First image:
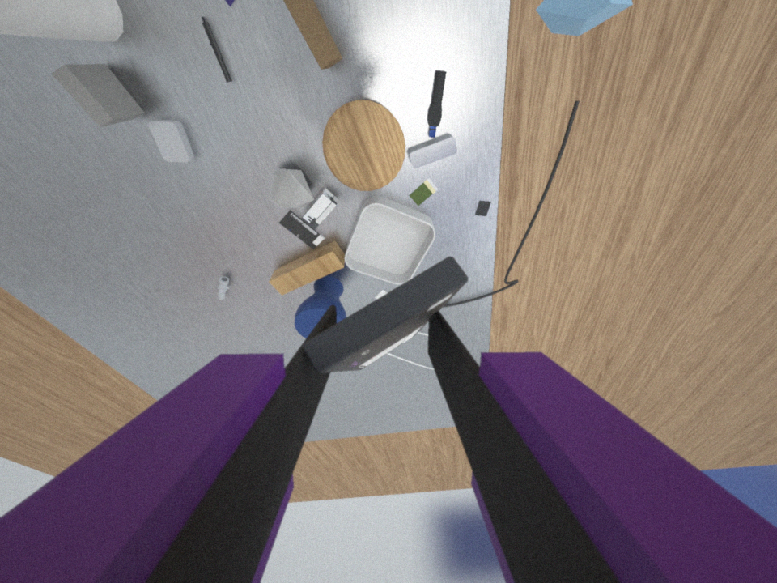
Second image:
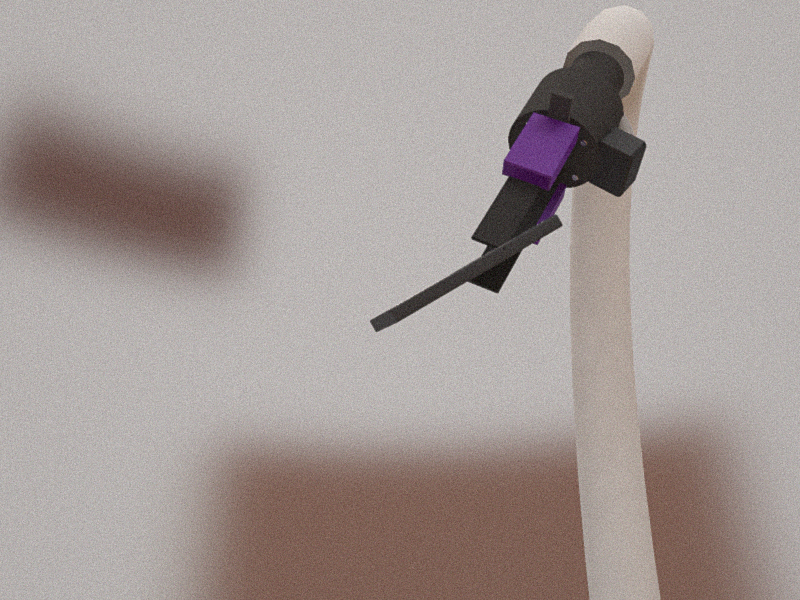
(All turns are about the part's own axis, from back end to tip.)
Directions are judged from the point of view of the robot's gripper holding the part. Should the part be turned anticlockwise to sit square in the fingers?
No
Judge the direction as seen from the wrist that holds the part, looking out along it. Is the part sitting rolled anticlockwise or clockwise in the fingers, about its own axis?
Anticlockwise
